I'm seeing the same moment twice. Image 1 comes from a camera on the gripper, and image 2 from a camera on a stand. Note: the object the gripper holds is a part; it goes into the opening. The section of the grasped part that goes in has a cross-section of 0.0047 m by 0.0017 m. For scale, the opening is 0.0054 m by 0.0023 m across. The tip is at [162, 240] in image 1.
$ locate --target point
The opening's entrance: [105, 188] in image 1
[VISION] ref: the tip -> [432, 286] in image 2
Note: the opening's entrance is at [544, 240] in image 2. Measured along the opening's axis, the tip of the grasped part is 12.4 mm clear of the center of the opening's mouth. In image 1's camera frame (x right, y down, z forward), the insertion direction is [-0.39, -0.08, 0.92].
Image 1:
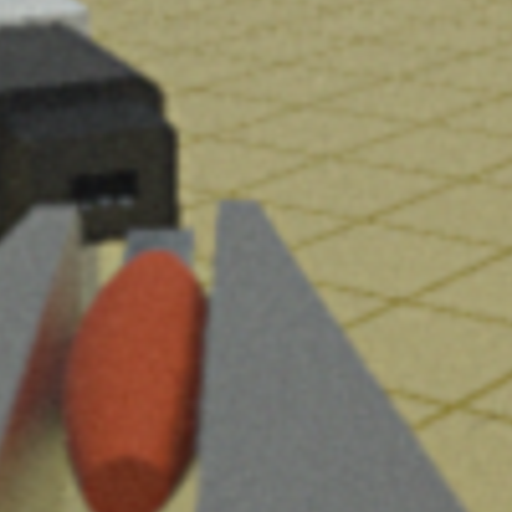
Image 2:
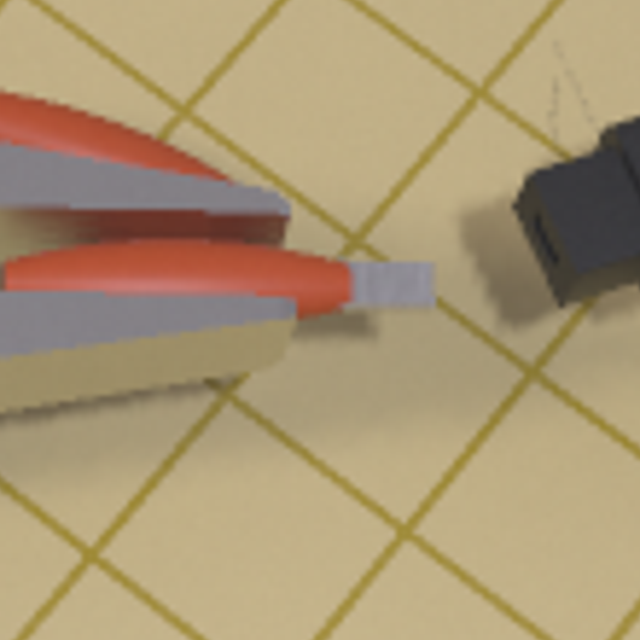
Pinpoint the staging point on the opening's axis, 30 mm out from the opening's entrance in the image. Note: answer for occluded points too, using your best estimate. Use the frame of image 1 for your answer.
[233, 300]
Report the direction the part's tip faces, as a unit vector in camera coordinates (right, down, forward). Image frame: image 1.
[-0.06, -0.11, 0.99]
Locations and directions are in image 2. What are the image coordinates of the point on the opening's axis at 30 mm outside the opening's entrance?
[267, 329]
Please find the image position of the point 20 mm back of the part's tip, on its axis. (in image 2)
[231, 284]
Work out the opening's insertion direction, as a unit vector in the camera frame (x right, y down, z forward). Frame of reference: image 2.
[0.93, -0.26, 0.24]
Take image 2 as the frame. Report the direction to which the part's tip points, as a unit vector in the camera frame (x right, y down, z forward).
[1.00, 0.02, 0.06]
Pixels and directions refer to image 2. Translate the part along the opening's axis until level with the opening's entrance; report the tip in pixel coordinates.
[545, 250]
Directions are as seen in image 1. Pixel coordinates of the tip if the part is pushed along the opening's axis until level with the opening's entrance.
[114, 198]
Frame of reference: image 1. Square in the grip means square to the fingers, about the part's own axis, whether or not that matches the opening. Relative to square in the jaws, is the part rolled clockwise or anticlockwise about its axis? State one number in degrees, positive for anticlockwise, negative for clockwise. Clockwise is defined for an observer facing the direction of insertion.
0
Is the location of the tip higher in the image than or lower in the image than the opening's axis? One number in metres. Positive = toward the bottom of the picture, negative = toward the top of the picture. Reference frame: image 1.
0.001
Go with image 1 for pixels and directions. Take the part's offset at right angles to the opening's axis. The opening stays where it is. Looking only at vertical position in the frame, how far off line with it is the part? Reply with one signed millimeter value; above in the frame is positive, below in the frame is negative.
-1 mm
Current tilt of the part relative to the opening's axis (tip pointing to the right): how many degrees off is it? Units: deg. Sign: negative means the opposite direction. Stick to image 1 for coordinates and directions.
19
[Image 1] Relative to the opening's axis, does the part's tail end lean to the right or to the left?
left
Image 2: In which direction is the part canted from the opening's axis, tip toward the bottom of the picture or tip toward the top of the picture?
down
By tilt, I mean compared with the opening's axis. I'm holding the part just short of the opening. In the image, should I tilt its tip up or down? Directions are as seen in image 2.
Up
